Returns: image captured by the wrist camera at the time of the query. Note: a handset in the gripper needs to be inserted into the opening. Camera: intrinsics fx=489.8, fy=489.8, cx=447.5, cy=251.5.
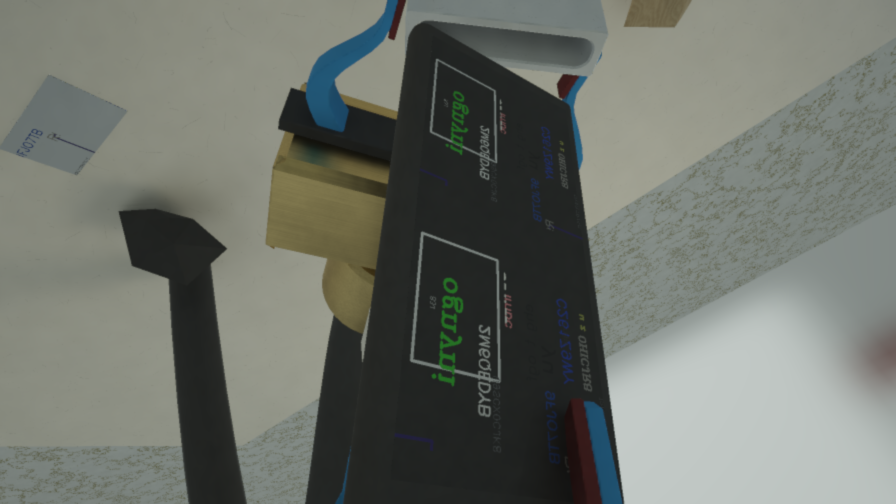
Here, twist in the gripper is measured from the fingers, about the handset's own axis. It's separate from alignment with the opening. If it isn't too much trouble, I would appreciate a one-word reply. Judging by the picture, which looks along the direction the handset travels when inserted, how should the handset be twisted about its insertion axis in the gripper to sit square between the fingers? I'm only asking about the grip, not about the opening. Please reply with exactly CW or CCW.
CCW
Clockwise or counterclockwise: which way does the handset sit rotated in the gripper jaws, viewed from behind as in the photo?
Clockwise
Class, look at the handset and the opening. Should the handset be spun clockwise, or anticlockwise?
anticlockwise
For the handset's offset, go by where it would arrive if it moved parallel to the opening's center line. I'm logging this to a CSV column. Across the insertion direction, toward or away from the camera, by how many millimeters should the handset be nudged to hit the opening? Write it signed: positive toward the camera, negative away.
-2.6
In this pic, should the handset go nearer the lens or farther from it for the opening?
Farther
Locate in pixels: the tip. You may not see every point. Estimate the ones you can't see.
(494, 75)
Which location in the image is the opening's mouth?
(503, 45)
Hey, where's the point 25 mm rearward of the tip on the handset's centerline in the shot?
(495, 136)
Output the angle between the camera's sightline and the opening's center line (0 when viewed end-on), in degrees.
34.7
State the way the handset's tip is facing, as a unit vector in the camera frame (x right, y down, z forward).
[0.04, -0.84, 0.54]
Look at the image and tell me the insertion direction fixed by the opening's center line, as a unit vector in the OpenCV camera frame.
[0.04, -0.84, 0.54]
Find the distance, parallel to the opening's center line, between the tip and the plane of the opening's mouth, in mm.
17.7 mm
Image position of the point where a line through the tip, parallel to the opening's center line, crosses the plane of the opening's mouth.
(493, 38)
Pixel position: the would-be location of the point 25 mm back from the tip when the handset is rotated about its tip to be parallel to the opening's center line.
(495, 136)
